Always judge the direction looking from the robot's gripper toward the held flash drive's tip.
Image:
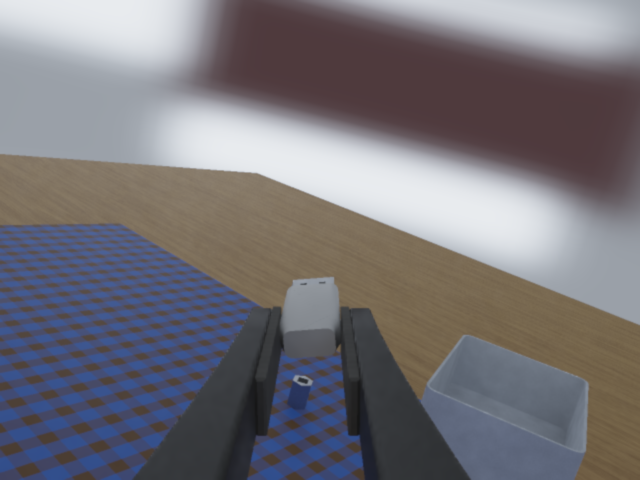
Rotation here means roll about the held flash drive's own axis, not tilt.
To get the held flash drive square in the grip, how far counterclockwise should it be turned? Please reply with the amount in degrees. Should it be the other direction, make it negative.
-5
